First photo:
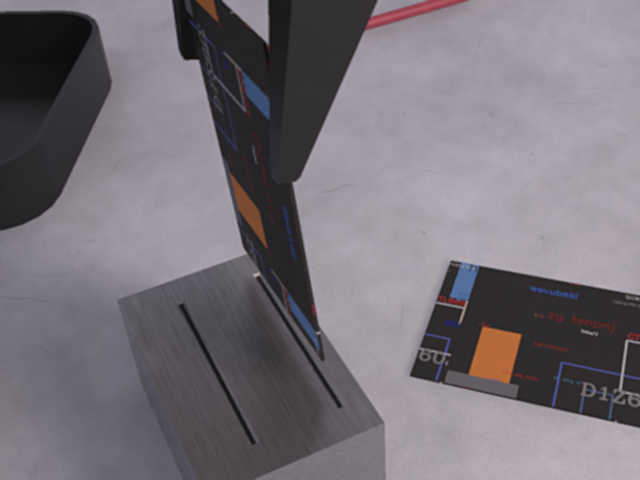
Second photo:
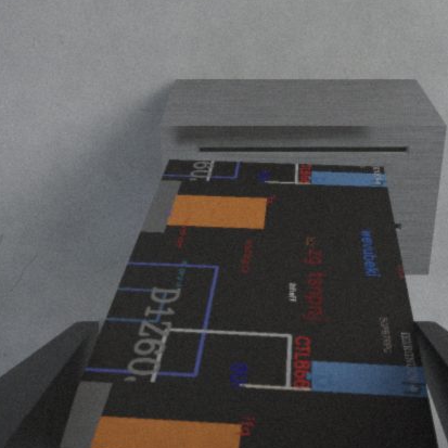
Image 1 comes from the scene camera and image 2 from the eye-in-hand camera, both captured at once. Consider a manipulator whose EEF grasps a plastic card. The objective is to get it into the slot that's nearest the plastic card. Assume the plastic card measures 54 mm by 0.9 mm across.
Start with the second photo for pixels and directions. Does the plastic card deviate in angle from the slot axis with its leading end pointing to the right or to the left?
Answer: Right
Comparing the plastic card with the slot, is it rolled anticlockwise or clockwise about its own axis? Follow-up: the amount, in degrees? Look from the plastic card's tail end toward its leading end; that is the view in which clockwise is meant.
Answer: 0°
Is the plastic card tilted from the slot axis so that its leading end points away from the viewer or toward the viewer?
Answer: Toward
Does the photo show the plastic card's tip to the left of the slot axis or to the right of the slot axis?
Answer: Left
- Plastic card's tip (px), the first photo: (280, 299)
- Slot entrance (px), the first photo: (295, 335)
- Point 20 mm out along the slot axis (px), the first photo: (289, 281)
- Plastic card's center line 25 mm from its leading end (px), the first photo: (265, 226)
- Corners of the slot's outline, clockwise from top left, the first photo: (256, 277), (260, 276), (341, 402), (336, 403)
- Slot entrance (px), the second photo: (302, 150)
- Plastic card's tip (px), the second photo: (275, 164)
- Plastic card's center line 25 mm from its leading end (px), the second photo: (269, 219)
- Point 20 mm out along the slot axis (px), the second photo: (308, 186)
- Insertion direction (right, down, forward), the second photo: [0.00, -0.40, 0.92]
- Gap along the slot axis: 7.2 mm
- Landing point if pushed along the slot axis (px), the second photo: (274, 152)
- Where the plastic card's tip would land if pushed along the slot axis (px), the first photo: (283, 318)
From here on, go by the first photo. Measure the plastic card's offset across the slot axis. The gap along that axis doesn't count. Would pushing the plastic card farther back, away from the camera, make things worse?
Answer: Yes
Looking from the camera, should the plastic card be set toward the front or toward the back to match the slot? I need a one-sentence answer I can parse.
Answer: It should be set toward the front.
